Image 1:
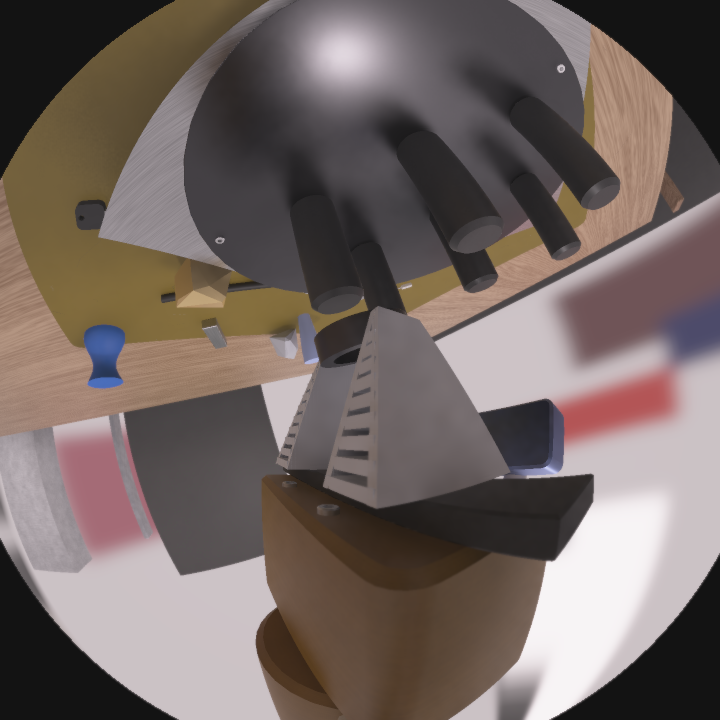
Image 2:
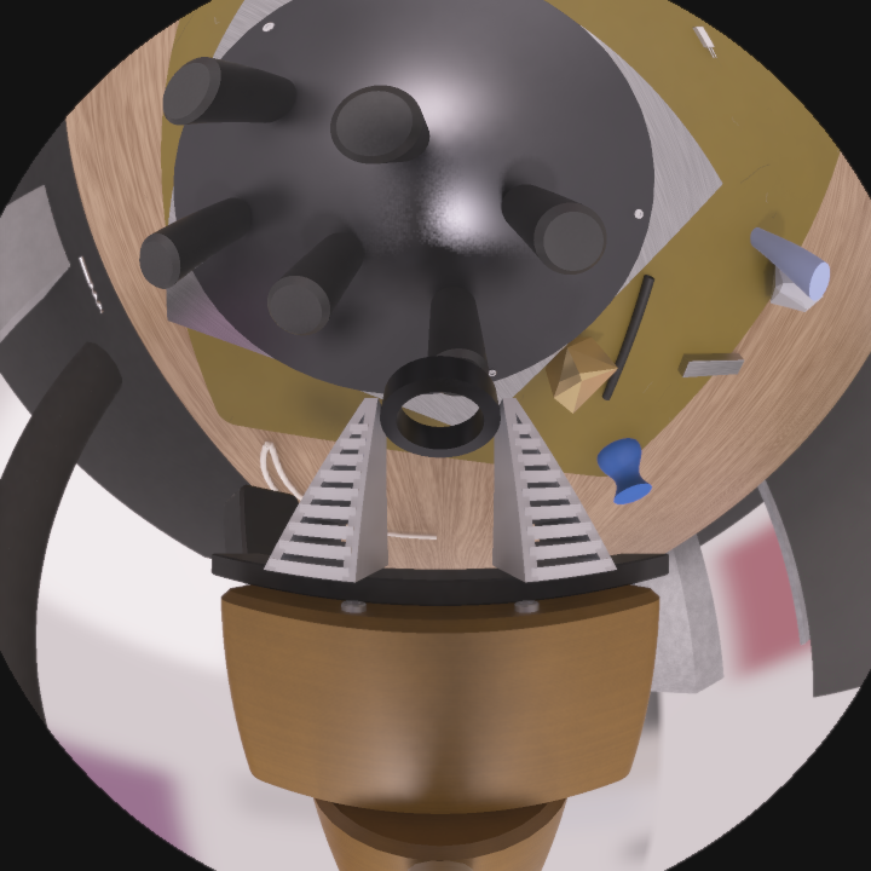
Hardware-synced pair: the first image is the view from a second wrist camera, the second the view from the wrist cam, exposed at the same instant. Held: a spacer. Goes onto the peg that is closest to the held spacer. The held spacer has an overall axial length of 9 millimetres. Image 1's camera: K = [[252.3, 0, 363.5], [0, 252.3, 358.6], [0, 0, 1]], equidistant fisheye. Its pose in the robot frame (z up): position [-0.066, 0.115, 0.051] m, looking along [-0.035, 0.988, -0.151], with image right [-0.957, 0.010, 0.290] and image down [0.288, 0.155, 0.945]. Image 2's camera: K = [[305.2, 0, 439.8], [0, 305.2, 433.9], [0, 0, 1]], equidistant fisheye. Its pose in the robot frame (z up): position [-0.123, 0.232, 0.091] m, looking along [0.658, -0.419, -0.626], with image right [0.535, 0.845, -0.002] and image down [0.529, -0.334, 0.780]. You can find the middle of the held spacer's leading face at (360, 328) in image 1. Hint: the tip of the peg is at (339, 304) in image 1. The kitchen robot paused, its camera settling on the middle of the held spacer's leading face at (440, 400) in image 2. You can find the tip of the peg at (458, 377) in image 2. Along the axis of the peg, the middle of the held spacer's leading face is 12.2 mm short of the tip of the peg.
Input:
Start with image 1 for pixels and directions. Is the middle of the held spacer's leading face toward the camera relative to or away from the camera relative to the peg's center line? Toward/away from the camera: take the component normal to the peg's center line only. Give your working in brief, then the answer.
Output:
Image 1: leading end at (360, 328), peg at (339, 304)
Image 2: leading end at (440, 400), peg at (458, 377)
Let g be the gap along the axis, d the offset away from image 1's camera, and s the offset to the right in image 1
s ≈ 4.7 mm
In image 1 it looks 9.8 mm out along the axis: 0.93 g + 0.38 d - 0.01 s = 9.8
In image 2 it looks -5.6 mm across the axis (right is positive): 0.87 d - 0.49 s = -5.6
Solving: g = 12.1 mm, d = -3.8 mm
Answer: toward
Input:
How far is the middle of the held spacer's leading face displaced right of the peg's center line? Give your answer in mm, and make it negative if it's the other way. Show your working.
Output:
Leading end at (360, 328), peg at (339, 304)
Gap along the axis ≈ 12.2 mm
Pushed straight on, it lands at (350, 297)
Its miss has a component of 12.9 px right
Scale that way ≈ 2.75 px/mm
Offset = 12.9 / 2.75 = 4.7 mm
Answer: 4.7
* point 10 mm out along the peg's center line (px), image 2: (459, 399)
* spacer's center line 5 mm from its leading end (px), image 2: (440, 413)
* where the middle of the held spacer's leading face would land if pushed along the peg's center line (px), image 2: (440, 373)
